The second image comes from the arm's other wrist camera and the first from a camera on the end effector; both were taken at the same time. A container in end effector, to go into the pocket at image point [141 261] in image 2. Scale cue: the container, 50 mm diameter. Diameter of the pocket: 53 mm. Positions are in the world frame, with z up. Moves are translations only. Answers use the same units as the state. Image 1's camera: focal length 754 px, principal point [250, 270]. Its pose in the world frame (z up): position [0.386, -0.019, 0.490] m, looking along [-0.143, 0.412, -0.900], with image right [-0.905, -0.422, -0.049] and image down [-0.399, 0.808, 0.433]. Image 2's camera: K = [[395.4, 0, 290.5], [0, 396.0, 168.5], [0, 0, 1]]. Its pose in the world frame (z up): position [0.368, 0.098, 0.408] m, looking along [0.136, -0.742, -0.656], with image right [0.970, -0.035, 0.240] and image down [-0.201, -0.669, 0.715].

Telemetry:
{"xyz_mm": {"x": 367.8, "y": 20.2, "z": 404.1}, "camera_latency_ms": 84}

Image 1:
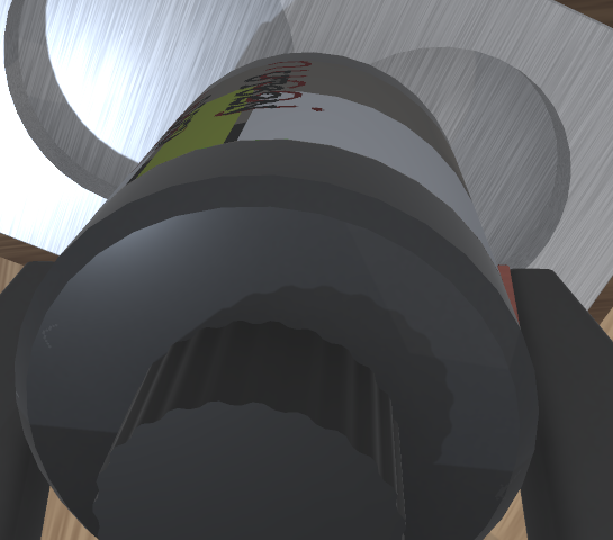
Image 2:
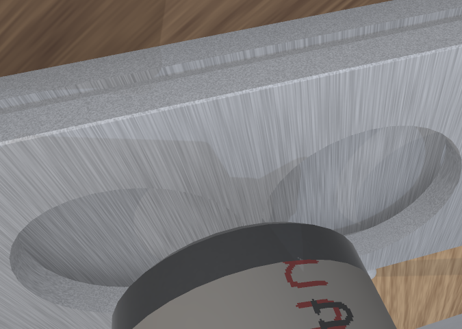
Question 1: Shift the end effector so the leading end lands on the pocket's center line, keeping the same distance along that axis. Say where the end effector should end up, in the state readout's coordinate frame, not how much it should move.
{"x": 345.0, "y": 13.7, "z": 404.1}
